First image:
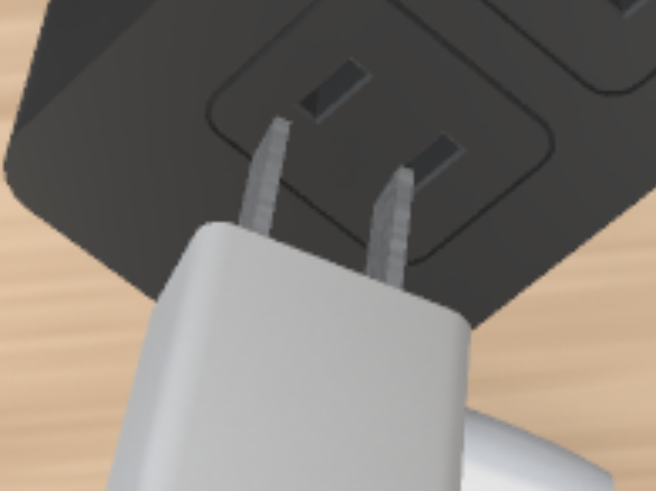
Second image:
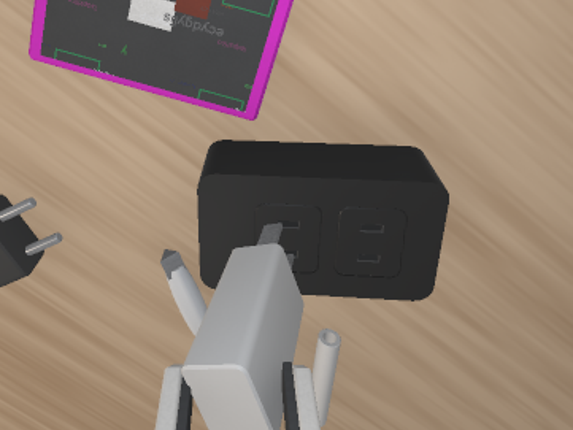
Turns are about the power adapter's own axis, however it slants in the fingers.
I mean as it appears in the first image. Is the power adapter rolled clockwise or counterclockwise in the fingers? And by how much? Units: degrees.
Counterclockwise, 21°
